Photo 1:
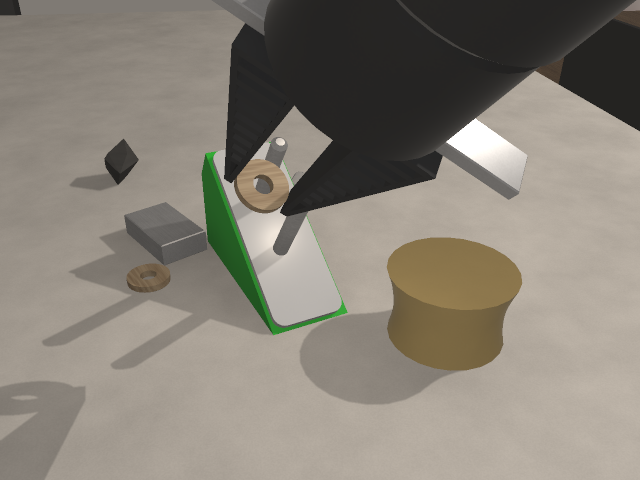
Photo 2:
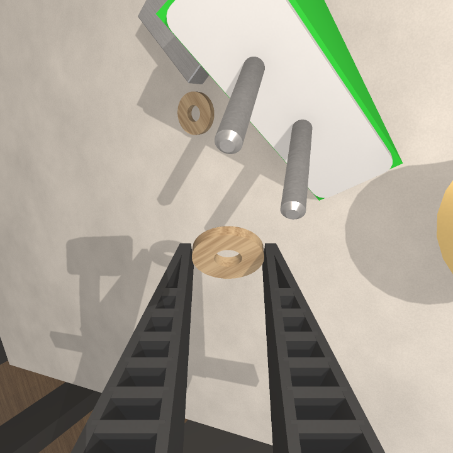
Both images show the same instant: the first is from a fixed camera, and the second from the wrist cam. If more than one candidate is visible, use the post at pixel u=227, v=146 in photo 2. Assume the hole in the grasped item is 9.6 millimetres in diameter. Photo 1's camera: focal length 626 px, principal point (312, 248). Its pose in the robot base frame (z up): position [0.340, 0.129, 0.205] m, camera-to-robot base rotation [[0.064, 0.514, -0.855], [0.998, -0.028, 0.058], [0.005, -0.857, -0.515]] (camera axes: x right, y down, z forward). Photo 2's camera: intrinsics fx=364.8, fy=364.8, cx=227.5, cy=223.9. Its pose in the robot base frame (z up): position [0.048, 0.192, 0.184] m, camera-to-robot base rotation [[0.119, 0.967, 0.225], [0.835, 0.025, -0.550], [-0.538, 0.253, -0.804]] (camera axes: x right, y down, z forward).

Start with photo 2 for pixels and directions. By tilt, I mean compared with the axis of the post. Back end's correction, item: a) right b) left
b
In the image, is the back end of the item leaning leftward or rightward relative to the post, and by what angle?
Rightward, 11°
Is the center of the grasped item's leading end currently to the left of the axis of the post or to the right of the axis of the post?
Right
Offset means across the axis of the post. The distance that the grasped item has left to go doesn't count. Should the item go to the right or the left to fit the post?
It should go to the left.
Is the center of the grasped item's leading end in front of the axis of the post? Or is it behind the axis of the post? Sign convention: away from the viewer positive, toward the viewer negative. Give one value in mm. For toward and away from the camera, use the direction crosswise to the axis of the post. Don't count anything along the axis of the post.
34.9
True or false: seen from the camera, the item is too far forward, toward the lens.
False
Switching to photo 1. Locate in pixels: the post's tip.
(280, 141)
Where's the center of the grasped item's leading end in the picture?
(260, 188)
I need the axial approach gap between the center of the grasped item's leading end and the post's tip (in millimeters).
9.7
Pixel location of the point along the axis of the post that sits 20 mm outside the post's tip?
(289, 116)
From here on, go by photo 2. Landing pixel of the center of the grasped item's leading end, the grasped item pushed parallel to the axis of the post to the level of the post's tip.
(233, 228)
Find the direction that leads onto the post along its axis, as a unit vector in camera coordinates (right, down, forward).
[0.20, -0.72, 0.66]
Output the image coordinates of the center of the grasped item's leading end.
(228, 249)
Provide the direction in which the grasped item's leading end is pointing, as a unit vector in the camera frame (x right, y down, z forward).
[0.00, -0.74, 0.67]
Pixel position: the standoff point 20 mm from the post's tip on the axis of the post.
(211, 190)
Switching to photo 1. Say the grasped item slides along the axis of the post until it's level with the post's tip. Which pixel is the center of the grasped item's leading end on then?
(256, 199)
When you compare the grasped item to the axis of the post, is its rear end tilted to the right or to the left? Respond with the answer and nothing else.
Right
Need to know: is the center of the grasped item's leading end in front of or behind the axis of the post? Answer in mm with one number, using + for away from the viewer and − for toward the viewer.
-36.1
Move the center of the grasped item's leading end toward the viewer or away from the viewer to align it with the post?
Away
